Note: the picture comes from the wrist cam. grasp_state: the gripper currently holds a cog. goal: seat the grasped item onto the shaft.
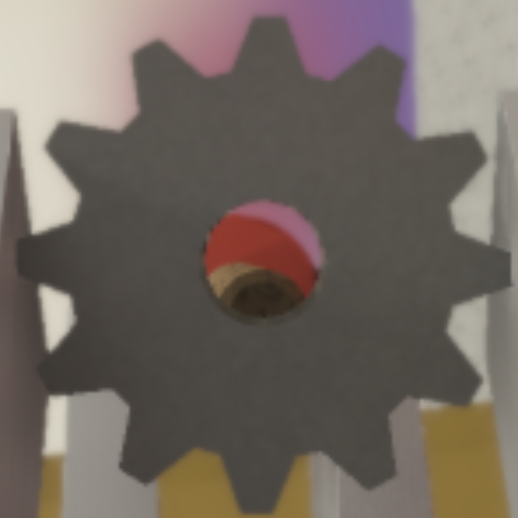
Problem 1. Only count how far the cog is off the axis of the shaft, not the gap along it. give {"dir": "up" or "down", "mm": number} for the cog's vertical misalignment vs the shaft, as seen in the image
{"dir": "up", "mm": 3}
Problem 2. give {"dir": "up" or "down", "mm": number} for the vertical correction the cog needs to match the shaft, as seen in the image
{"dir": "down", "mm": 3}
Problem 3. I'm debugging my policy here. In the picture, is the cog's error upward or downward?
Upward
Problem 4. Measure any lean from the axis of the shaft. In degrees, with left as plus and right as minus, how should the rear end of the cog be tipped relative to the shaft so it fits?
-4.0°
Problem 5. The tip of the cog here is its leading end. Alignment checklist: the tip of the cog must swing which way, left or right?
left
